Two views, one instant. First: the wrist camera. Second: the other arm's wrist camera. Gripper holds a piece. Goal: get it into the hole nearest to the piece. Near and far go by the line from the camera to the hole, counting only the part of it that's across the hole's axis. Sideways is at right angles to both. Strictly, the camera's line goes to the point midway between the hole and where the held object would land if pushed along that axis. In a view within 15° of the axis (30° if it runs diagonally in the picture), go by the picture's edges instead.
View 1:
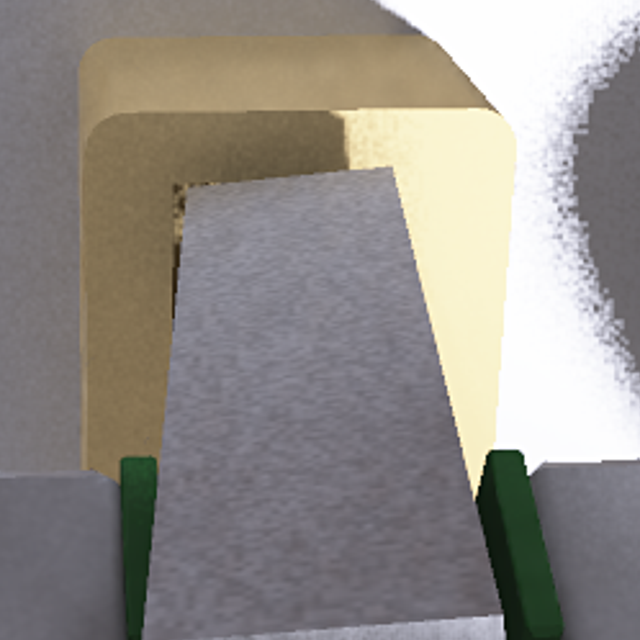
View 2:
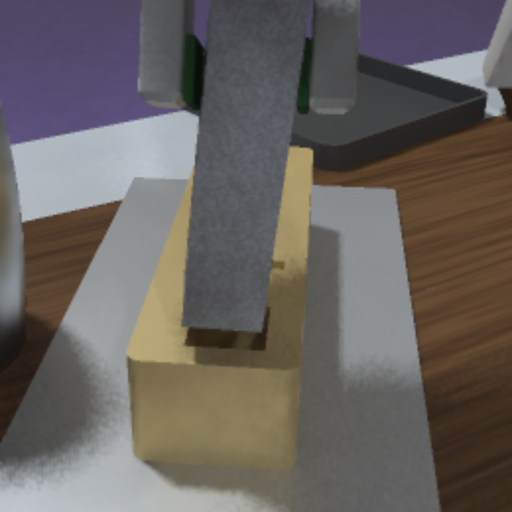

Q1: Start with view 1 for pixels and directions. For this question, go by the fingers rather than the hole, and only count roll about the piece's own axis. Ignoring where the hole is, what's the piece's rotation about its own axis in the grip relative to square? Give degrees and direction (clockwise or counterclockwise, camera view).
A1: 8° counterclockwise
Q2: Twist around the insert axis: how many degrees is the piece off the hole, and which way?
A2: 8°, counterclockwise
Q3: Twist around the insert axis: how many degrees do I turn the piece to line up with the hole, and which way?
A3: 8°, clockwise
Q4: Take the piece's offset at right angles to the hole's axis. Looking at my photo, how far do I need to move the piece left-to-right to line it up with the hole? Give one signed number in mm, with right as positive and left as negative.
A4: -2.6 mm
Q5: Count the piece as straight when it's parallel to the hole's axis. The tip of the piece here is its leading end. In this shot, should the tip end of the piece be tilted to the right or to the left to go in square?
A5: It should be tilted to the left.
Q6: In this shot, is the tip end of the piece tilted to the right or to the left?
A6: It's tilted to the right.
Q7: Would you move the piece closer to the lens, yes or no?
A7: No
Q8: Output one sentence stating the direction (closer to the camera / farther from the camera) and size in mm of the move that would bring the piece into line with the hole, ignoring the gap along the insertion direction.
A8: Move it 2.8 mm farther from the camera.
